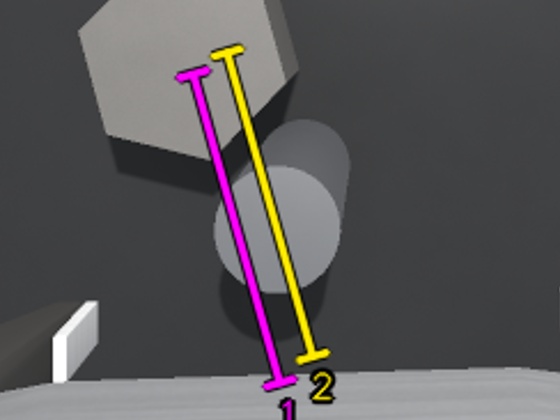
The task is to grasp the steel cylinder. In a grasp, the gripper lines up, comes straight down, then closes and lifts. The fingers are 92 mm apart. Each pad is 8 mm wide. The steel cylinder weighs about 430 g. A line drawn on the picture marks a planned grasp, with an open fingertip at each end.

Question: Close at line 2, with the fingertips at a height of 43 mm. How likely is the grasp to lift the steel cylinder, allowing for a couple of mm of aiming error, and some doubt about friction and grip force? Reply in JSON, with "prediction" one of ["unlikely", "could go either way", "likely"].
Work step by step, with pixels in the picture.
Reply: Open fingertips: (227, 52) and (312, 356)
Way in: clear.
The fingers overlap it by 23 mm from their tips.
Width at the pads: 32 mm
Once gripped, the pads press on it about 5° from head-on.
Weight: about 430 g
Center of mass: (292, 192), 5 mm horizontally from the middle of where it's gripped
The pads can hold that.
Answer: {"prediction": "likely"}
